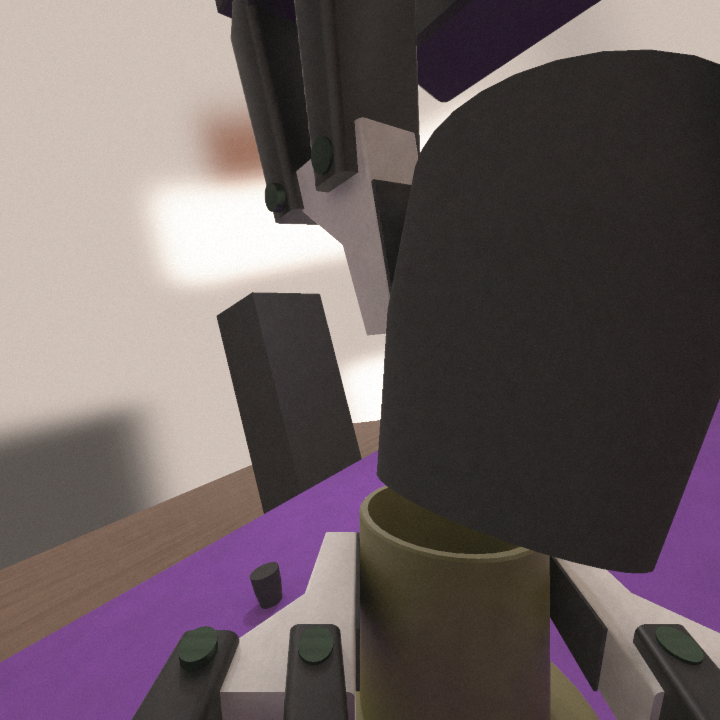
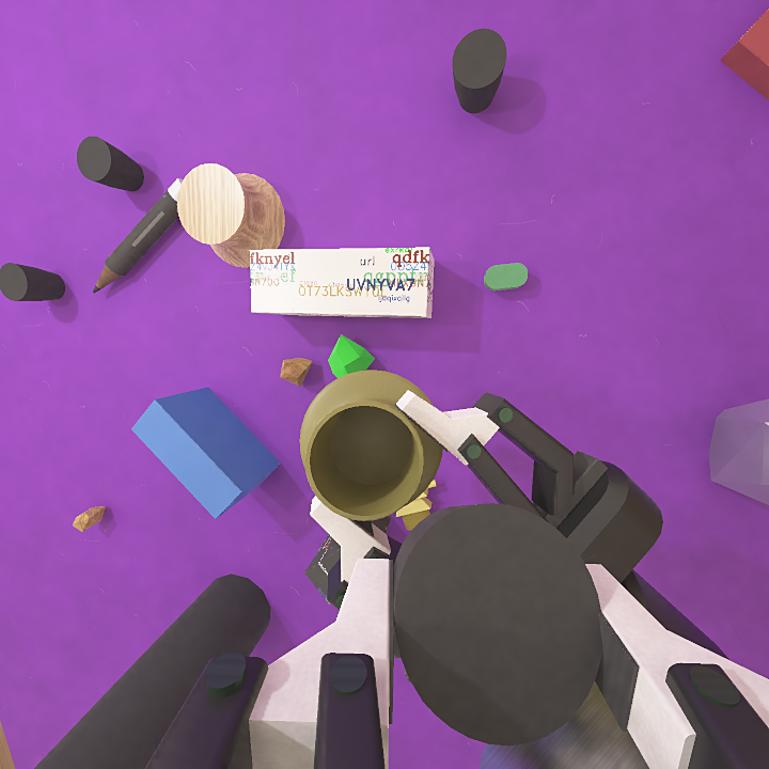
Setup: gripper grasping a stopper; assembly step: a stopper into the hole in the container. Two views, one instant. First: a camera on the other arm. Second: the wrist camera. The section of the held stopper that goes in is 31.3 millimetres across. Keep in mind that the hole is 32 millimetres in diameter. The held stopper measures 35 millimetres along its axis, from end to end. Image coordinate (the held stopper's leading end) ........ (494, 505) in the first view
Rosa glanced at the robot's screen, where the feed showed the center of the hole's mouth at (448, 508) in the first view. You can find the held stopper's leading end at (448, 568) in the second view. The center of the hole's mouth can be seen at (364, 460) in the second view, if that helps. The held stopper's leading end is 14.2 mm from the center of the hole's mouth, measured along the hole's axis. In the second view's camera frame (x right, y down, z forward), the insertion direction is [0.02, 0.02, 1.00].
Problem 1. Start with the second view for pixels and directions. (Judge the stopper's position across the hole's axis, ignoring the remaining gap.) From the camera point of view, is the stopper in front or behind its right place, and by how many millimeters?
Behind, 26.5 mm
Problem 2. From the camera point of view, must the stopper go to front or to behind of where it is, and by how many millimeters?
To front, 26.5 mm
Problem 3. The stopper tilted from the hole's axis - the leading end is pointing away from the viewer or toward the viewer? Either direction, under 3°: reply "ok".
Away
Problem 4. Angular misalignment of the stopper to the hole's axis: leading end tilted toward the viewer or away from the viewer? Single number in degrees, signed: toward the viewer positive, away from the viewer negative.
-15
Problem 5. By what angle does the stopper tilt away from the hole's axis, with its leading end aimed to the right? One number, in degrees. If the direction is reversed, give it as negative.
-6
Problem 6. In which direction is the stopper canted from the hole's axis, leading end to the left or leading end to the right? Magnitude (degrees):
6° left
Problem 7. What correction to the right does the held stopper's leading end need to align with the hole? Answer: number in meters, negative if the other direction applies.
-0.0193
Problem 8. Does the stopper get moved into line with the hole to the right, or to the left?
left
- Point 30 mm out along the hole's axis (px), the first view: (447, 358)
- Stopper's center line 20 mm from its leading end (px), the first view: (529, 322)
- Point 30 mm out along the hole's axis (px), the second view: (354, 487)
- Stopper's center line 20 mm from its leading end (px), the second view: (472, 589)
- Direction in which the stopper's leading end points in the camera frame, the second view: [-0.06, 0.28, 0.96]
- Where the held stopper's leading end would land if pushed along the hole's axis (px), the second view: (440, 544)
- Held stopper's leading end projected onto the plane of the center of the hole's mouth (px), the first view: (495, 644)
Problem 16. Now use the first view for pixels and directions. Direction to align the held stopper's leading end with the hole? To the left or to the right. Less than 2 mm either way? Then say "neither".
Left
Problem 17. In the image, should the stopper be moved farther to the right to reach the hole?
No
